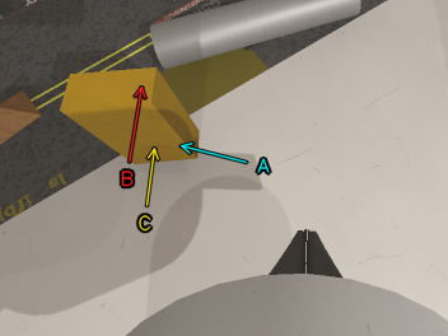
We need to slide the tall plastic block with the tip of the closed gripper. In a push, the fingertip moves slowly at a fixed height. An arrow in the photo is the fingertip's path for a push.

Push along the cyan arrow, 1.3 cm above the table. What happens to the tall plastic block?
It slides along with almost no turn.
